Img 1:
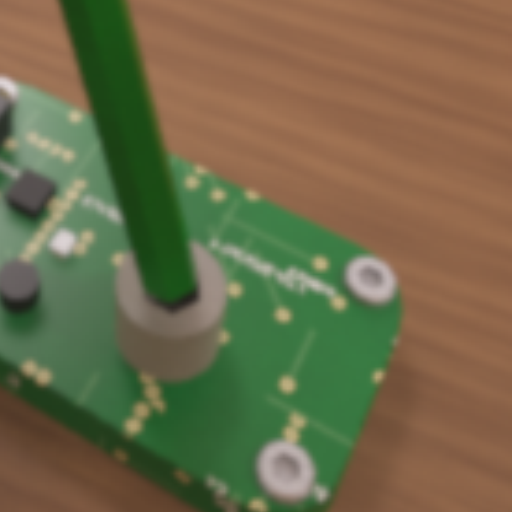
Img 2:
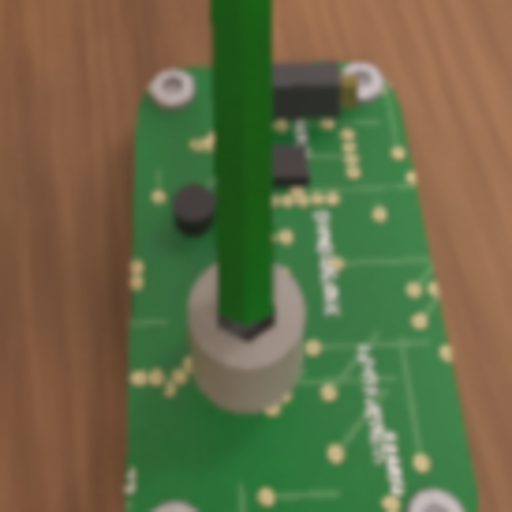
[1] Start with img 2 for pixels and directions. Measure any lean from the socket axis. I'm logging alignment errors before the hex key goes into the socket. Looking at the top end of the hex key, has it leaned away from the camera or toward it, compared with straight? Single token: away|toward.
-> away
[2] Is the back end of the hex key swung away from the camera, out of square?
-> Yes
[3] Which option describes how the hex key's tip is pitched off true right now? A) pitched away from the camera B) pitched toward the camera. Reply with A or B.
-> B
